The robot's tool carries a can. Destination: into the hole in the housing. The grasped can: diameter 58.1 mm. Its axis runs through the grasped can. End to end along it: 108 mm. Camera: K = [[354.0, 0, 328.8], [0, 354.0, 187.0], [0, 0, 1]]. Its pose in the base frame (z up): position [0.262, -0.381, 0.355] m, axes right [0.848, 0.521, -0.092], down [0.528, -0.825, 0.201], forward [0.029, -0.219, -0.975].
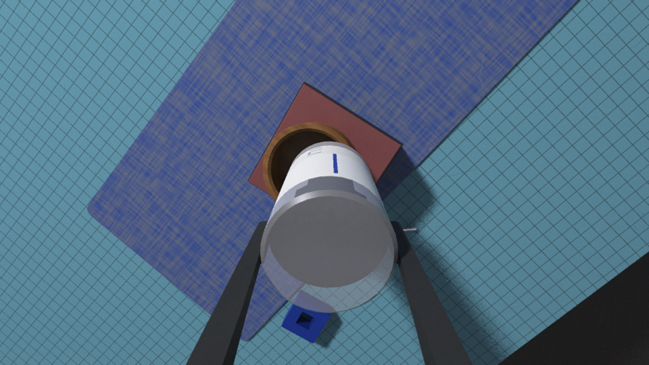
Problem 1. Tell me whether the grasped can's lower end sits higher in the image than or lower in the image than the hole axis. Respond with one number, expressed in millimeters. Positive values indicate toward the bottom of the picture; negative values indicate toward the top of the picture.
5.0

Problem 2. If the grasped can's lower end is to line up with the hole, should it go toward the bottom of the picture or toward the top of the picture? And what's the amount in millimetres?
up, 5.0 mm

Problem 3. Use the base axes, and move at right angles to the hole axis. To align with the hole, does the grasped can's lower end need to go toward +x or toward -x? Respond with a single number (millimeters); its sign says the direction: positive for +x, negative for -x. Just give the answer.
-16.3

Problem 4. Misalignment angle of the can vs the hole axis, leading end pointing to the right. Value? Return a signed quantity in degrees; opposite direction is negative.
-5

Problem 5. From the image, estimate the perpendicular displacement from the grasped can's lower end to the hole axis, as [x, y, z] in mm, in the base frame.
[-16.3, -4.2, 0.0]

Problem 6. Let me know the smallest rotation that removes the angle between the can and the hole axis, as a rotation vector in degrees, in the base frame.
[-3, -8, 0]

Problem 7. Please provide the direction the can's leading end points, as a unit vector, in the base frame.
[-0.14, 0.05, -0.99]

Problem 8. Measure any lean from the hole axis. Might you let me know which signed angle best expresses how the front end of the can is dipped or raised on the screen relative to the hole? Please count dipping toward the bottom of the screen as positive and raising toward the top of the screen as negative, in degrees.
-6°

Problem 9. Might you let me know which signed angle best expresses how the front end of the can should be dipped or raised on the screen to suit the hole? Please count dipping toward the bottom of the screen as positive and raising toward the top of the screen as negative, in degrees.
+6°

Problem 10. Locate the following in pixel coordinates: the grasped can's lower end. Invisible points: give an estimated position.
(329, 181)

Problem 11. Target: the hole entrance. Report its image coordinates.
(309, 171)

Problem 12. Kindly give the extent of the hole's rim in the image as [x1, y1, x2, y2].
[270, 131, 348, 209]

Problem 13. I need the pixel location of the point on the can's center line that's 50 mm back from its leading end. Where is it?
(329, 207)

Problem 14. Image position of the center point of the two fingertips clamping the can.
(329, 224)

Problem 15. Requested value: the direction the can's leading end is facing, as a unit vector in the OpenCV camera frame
[0.00, -0.31, 0.95]

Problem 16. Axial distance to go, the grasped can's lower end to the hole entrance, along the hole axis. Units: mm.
Hard to tell from nearly end-on: about 0 to 27 mm. A look from the side would help.

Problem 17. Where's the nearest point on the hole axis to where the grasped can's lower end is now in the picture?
(306, 174)

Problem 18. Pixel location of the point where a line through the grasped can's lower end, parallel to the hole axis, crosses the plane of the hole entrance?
(330, 178)

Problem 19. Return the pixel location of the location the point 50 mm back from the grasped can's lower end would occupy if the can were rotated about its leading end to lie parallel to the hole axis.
(321, 197)
